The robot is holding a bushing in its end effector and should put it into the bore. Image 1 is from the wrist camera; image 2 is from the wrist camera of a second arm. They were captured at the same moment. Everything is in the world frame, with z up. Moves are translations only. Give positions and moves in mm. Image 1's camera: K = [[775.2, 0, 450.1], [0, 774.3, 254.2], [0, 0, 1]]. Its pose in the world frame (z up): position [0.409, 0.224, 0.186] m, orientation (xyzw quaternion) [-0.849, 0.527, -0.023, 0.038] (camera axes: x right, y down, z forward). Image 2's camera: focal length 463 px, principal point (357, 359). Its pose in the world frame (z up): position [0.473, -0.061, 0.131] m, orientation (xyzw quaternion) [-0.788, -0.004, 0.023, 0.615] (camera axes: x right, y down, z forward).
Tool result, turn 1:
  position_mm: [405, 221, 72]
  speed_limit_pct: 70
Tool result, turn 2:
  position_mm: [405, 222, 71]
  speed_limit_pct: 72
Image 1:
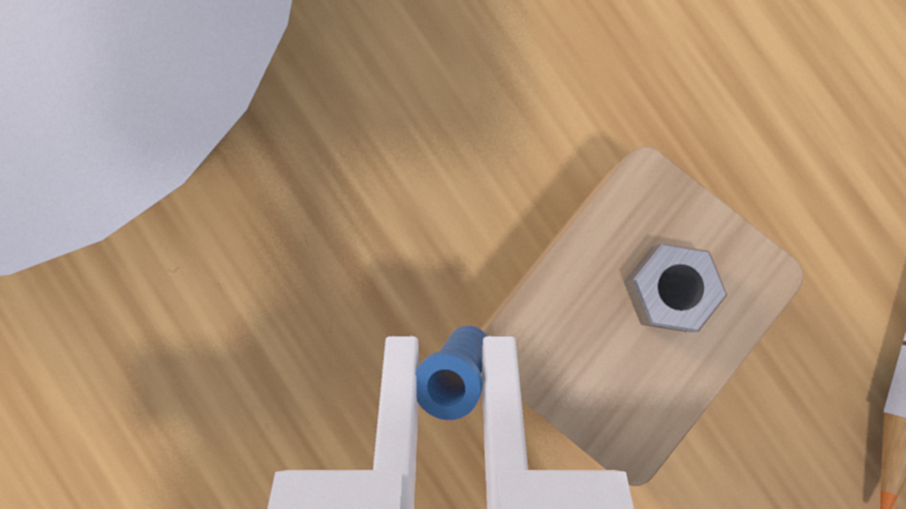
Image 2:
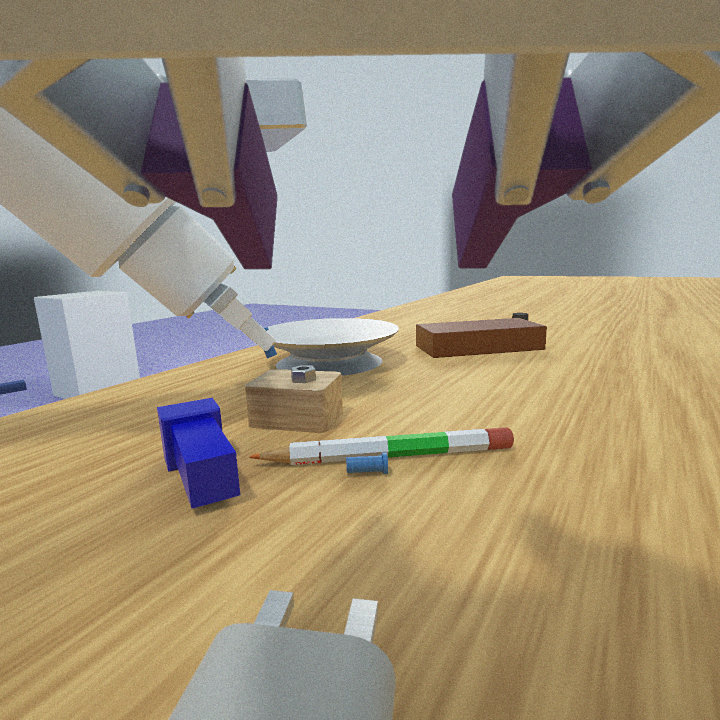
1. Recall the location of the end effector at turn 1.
[405, 221, 72]
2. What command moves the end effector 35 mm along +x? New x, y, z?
[440, 222, 71]
